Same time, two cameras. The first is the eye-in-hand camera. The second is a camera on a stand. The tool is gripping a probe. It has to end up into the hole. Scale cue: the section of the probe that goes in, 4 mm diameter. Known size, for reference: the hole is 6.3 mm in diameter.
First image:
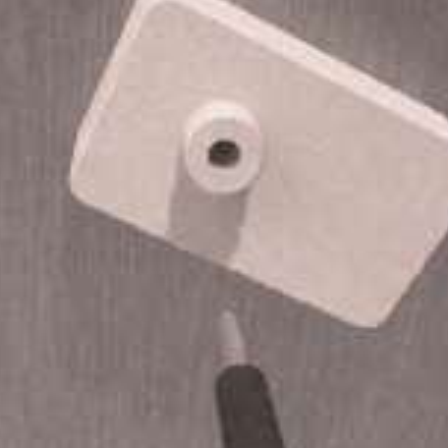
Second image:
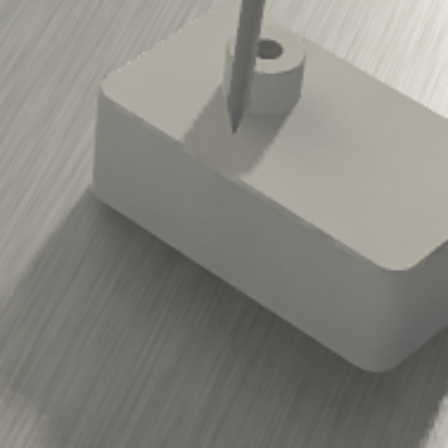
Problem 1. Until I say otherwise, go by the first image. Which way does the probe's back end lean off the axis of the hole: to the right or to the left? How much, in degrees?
1° right
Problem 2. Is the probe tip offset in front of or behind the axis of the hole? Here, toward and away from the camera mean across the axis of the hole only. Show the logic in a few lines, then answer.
The first image: tip at (224, 310), hole at (224, 156)
The second image: tip at (234, 132), hole at (266, 49)
Let g be the gap along the axis, d the offset away from the first image's camera, and s the offset to the right in the first image
s ≈ -5.6 mm
In the first image it looks 29.1 mm out along the axis: 0.32 g + 0.95 d + 0.05 s = 29.1
In the second image it looks -15.3 mm out along the axis: 0.8 g - 0.6 d + 0.04 s = -15.3
Solving: g = 3.5 mm, d = 29.8 mm
Final answer: behind
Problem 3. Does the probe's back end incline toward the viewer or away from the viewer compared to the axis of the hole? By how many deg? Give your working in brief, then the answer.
If it were straight, the probe would be seen about 27° from end-on
It's seen about 24° from end-on
Its back end leans 27 - 24 = 3° toward the viewer, so its tip points away from the viewer
Final answer: 3° toward
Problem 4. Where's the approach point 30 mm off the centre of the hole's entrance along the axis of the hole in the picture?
(238, 215)
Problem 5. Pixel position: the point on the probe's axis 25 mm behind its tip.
(236, 365)
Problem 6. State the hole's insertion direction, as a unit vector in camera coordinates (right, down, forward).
[0.00, -0.55, 0.84]
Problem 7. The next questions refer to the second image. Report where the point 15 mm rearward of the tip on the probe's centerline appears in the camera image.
(244, 62)
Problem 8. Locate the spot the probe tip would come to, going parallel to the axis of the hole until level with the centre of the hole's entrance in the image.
(232, 147)
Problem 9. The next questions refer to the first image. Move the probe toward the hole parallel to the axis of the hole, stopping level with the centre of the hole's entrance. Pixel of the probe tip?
(223, 302)
